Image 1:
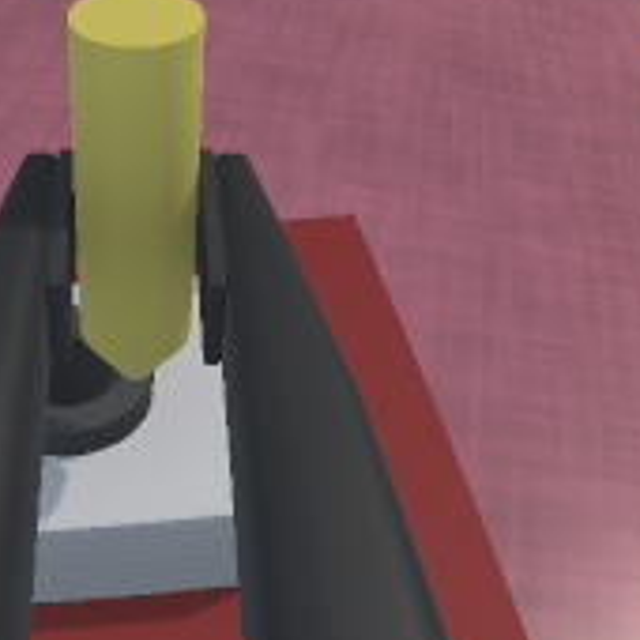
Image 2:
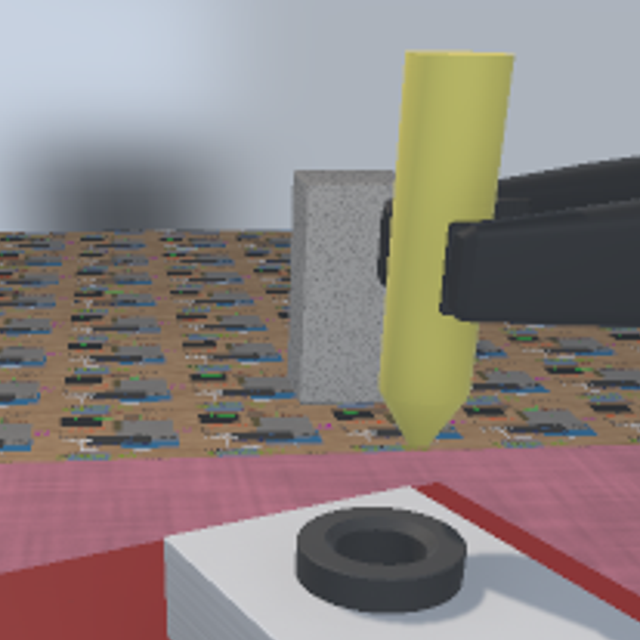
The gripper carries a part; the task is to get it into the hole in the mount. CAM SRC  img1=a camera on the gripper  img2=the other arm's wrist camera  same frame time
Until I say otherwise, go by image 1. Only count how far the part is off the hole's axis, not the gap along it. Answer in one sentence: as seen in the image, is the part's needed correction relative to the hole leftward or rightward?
Its needed correction is leftward.
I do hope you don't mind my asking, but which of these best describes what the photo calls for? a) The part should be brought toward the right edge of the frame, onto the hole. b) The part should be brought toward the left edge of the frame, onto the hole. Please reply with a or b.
b
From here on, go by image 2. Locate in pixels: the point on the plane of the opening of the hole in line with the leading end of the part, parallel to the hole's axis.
(411, 504)
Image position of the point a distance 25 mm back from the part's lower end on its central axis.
(432, 314)
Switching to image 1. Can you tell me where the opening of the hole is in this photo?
(65, 363)
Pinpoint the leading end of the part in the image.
(136, 370)
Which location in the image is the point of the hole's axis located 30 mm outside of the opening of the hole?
(57, 240)
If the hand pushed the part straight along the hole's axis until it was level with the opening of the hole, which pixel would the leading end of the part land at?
(136, 421)
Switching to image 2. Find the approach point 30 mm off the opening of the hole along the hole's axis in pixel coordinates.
(395, 385)
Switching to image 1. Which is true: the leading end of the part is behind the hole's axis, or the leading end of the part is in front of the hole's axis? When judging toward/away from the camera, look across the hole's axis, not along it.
In front
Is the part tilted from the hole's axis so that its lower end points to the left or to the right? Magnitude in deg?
0.0 degrees
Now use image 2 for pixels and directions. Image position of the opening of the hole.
(381, 539)
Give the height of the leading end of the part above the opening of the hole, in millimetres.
13
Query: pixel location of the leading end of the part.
(418, 443)
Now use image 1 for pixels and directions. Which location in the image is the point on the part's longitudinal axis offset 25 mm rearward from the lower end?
(136, 258)
